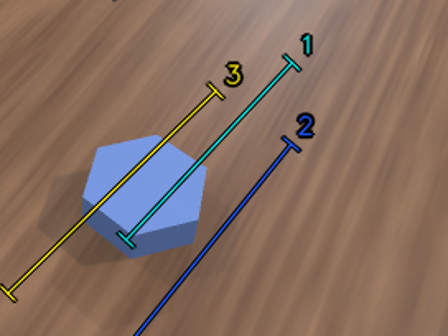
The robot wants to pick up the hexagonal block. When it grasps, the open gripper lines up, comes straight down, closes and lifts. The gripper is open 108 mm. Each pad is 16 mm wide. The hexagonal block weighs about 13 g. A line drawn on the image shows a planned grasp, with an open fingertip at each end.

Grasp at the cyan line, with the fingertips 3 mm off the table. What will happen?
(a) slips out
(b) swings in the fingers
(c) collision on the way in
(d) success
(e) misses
c
